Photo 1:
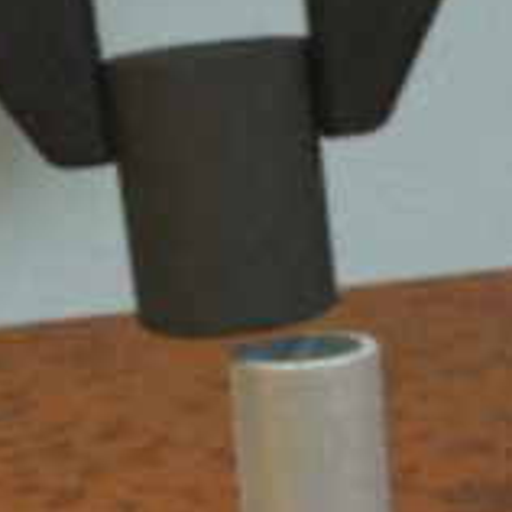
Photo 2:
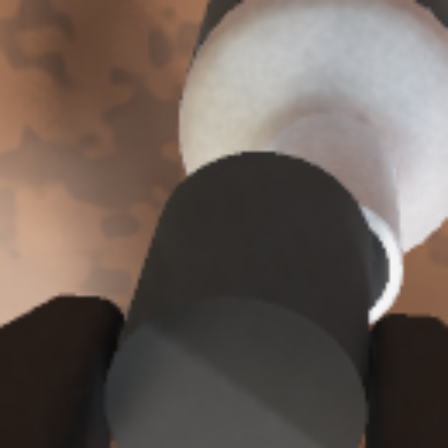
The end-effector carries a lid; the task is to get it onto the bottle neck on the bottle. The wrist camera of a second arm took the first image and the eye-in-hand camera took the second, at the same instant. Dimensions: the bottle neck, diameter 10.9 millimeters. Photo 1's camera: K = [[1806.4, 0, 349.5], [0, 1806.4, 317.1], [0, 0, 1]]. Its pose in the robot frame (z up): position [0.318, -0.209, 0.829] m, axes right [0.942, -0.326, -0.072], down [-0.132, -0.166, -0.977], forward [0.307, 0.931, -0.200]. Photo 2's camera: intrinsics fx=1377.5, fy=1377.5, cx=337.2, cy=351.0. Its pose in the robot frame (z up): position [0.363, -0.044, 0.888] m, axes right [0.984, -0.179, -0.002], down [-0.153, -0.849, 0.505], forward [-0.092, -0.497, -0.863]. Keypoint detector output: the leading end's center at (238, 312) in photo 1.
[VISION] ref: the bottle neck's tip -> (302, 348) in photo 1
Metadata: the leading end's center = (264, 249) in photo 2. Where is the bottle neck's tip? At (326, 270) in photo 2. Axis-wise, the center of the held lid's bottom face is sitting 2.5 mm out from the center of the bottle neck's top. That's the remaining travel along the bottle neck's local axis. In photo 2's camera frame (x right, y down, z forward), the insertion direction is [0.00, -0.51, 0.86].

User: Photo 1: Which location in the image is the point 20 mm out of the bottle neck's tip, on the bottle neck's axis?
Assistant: (280, 68)
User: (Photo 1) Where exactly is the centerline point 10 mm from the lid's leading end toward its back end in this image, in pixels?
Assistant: (221, 177)
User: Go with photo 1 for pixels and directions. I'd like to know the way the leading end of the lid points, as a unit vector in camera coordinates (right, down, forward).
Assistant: [0.10, 0.97, 0.23]
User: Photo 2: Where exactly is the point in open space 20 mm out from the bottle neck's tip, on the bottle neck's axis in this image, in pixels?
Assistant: (323, 428)
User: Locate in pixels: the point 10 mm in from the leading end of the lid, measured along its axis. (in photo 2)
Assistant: (250, 326)
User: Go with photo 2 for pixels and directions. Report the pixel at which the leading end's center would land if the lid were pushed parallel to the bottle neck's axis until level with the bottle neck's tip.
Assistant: (266, 233)
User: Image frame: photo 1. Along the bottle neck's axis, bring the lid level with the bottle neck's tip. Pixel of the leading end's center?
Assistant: (241, 346)
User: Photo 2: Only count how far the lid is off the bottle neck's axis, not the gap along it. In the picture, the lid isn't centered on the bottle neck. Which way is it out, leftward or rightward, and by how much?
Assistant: Leftward, 4.3 mm
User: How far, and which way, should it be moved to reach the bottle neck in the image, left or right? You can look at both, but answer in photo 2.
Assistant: 4.3 mm right
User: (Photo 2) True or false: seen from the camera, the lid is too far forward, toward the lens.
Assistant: True
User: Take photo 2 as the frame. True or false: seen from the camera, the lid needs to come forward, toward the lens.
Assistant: False
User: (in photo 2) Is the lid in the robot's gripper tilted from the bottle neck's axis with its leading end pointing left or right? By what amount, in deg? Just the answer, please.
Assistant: 2° right
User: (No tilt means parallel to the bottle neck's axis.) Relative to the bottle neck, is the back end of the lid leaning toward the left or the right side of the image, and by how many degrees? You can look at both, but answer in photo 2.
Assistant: Toward the left side, 2 degrees
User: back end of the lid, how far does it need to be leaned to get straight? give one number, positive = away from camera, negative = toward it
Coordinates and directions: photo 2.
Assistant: -2°
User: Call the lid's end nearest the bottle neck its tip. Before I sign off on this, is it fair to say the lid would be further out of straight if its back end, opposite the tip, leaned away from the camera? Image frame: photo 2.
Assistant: Yes
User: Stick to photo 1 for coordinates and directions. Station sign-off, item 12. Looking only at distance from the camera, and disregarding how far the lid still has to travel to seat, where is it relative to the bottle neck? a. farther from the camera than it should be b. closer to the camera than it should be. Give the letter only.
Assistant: a
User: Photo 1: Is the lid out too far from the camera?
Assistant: Yes
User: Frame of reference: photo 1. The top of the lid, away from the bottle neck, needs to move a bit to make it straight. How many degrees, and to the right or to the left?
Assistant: 2° to the right
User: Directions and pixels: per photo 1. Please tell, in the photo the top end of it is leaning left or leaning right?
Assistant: left
